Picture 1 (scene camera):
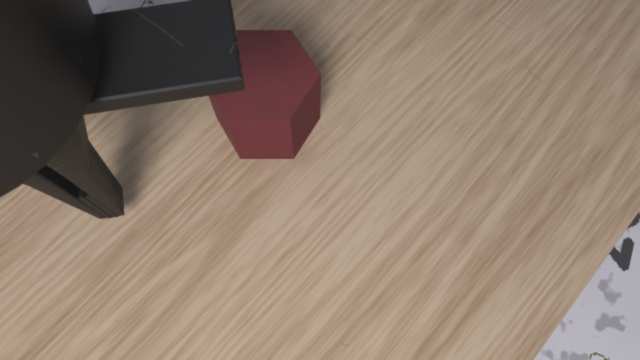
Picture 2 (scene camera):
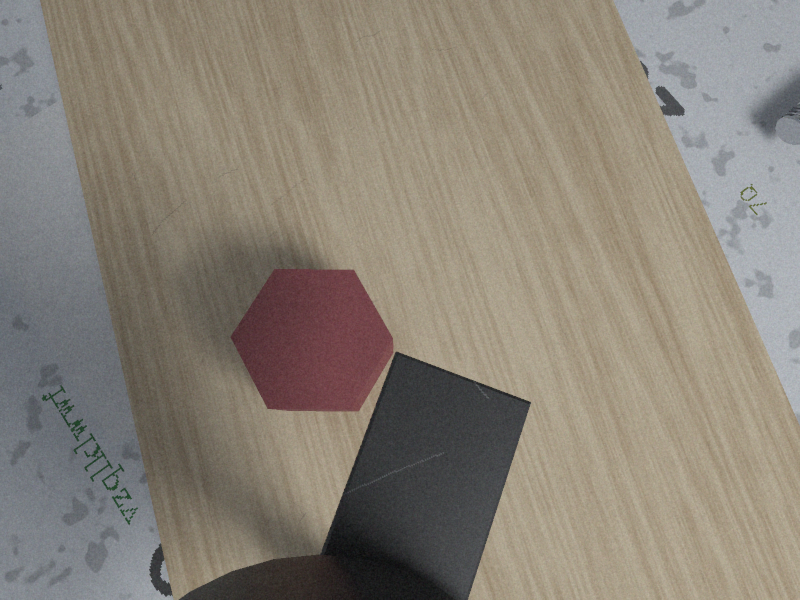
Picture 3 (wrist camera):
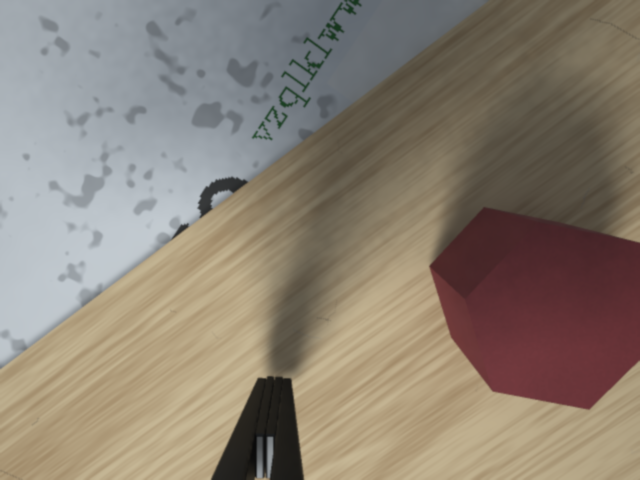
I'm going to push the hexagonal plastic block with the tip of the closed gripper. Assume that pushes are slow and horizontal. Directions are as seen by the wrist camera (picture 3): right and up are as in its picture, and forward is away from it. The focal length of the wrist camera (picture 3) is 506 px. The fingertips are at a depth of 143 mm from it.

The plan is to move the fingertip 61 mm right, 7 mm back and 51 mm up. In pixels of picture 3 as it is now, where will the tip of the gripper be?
[498, 211]

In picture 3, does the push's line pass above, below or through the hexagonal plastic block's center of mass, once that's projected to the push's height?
Above it

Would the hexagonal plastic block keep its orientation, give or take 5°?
No.

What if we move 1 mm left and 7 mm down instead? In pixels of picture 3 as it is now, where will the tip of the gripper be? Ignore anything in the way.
[271, 419]
